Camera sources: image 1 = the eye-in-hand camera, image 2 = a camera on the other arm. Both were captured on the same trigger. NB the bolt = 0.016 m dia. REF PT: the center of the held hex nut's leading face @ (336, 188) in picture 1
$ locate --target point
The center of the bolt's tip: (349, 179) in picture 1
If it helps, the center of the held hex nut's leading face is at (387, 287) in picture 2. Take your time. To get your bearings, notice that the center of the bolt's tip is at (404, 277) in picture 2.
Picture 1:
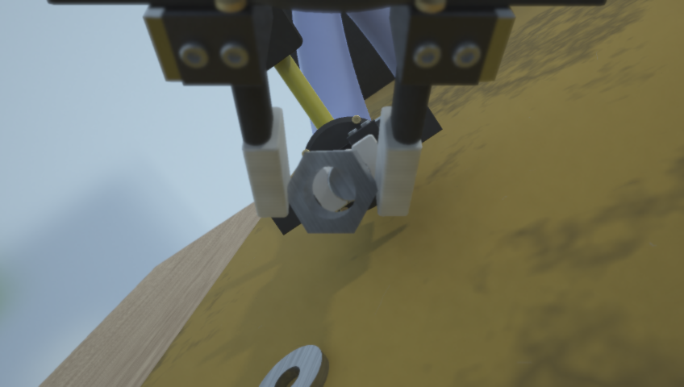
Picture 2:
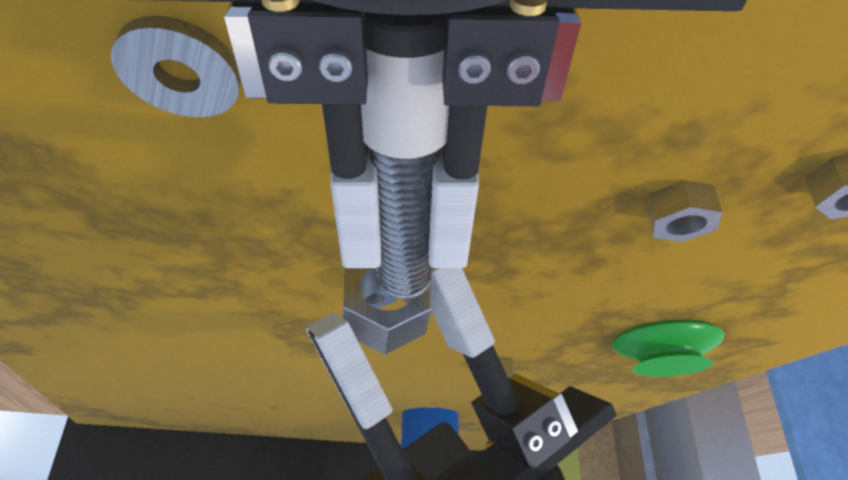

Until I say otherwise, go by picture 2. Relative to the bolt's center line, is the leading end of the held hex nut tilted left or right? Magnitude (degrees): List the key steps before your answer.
Leading end at (387, 287)
10 mm back along its center line: (384, 306)
If it were straight, that would be at (388, 305)
The difference has a component of 3.4 px left
At about 3.23 px/mm, that's 3.4 / 3.23 = 1.1 mm
Its back end leans asin(1.1 / 10) = 6° that way, so its leading end points right
=> Right, 6°
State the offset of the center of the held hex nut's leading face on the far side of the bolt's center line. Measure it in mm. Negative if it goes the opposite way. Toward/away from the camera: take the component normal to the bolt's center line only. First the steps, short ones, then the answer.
Leading end at (387, 287), bolt at (404, 277)
Gap along the axis ≈ 4.6 mm
Pushed straight on, it lands at (387, 278)
Its miss has a component of 0.9 px toward the camera
Scale that way ≈ 2.82 px/mm
Offset = 0.9 / 2.82 = 0.3 mm
=> -0.3
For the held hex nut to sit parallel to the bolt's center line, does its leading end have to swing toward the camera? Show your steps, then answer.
Leading end at (387, 287)
10 mm back along its center line: (384, 306)
If it were straight, that would be at (388, 305)
The difference has a component of 1.4 px toward the camera
At about 2.75 px/mm, that's 1.4 / 2.75 = 0.5 mm
Its back end leans asin(0.5 / 10) = 3° that way, so its leading end points away from the camera
=> Yes
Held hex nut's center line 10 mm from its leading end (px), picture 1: (331, 191)
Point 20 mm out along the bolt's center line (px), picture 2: (404, 313)
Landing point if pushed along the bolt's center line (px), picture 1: (336, 186)
